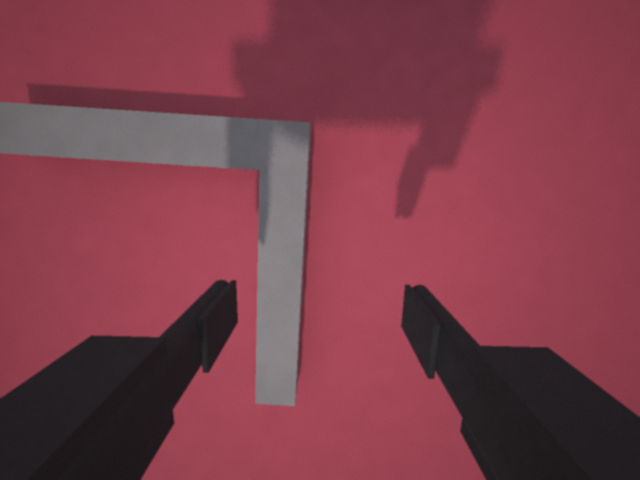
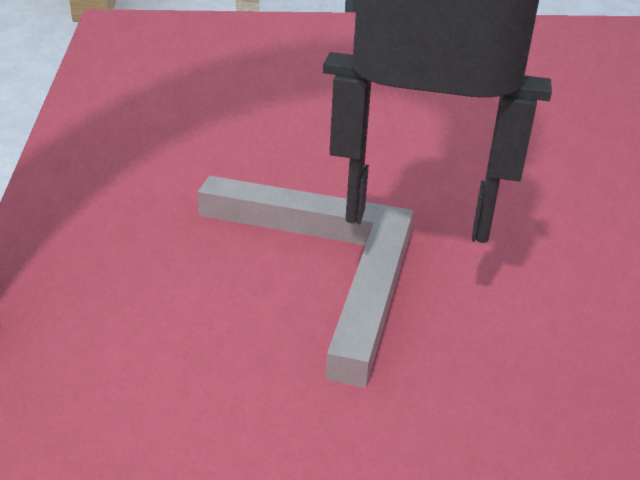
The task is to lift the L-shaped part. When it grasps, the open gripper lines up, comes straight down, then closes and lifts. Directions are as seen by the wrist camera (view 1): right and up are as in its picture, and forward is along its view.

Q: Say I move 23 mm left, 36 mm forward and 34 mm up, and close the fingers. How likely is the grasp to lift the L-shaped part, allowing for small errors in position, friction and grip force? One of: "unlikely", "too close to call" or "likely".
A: too close to call

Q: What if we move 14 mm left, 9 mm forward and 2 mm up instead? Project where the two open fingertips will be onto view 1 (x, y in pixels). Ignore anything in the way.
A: (212, 292) and (365, 296)

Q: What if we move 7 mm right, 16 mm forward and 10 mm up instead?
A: (263, 272) and (408, 276)

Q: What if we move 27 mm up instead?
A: (237, 235) and (402, 239)

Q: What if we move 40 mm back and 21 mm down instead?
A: (196, 407) and (444, 413)

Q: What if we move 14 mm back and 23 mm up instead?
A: (226, 247) and (413, 251)

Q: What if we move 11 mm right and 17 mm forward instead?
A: (270, 293) and (415, 297)

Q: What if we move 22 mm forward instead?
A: (250, 291) and (389, 295)
